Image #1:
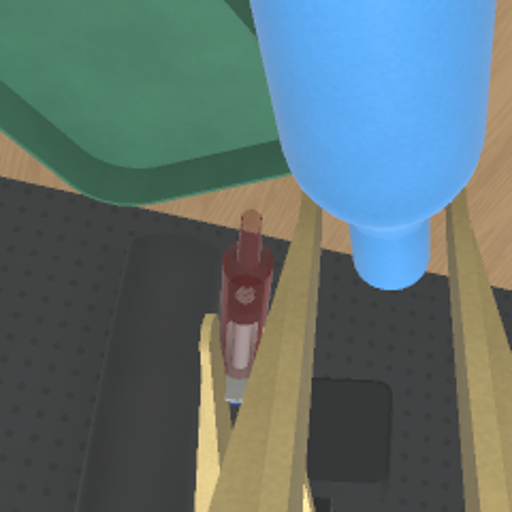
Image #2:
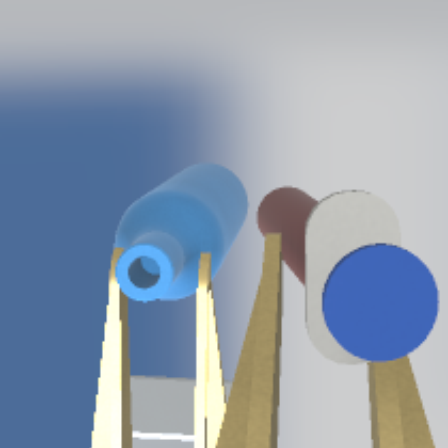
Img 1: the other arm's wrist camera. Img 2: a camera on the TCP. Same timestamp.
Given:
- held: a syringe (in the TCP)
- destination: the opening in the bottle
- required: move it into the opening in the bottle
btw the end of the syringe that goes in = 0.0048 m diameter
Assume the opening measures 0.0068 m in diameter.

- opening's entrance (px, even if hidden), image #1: (391, 255)
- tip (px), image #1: (251, 218)
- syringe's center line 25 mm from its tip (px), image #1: (247, 272)
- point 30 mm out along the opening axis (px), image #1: (396, 324)
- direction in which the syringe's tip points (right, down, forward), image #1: [0.13, -0.54, -0.83]
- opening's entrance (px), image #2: (144, 272)
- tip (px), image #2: (272, 203)
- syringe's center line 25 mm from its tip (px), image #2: (291, 220)
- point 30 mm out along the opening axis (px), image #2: (118, 300)
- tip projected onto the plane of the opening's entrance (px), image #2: (277, 191)
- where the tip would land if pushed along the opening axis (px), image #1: (233, 157)
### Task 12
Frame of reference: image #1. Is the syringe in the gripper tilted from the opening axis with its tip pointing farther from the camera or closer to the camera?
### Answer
closer
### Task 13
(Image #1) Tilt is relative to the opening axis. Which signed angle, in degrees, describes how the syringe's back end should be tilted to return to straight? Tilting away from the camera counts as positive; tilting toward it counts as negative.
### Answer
-2°
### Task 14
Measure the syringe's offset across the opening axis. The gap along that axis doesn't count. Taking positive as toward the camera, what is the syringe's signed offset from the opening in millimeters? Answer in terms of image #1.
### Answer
-23.7 mm
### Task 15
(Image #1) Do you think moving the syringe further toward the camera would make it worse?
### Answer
No
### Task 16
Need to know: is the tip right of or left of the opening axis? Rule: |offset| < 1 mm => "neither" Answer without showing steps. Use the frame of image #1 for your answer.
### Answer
left
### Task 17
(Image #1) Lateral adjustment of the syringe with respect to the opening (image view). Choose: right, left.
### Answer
Right
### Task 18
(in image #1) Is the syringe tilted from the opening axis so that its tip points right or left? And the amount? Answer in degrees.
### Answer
9° right
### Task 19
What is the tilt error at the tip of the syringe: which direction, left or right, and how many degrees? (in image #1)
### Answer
Right, 9°
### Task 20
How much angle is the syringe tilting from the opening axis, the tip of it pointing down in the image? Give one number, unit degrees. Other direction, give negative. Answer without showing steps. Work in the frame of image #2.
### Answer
0
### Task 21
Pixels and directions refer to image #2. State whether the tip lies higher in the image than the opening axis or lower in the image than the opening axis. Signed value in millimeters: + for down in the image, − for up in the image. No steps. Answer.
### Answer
-17.1
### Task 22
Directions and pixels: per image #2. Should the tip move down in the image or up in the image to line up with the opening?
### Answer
down
